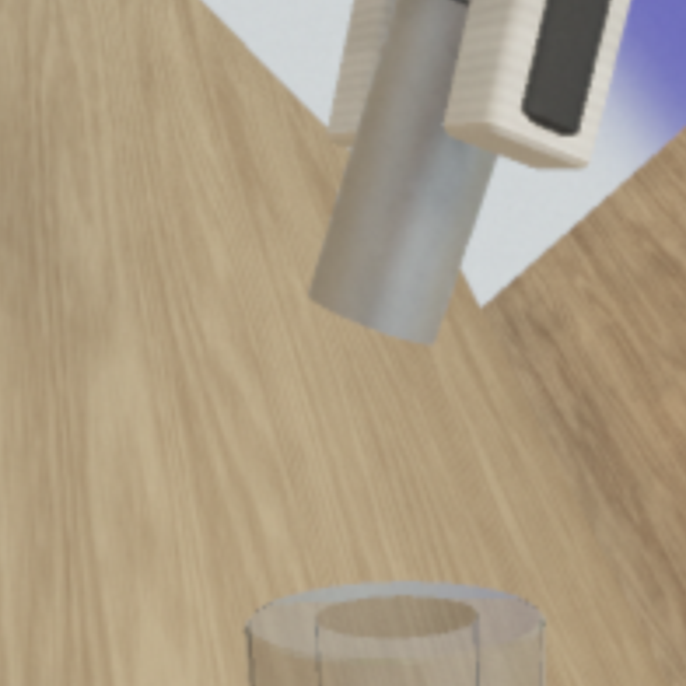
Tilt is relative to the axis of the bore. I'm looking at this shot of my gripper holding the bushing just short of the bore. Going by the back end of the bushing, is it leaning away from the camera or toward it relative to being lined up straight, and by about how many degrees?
Toward the camera, 6.7°
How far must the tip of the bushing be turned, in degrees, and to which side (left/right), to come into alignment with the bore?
19.8 degrees, right
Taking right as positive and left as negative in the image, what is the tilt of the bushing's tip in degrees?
-19.8°
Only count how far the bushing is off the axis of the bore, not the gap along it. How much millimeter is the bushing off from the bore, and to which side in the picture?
1.3 mm to the left
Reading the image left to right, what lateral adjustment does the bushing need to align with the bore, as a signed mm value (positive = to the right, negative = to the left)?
+1.3 mm
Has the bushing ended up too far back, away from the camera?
Yes
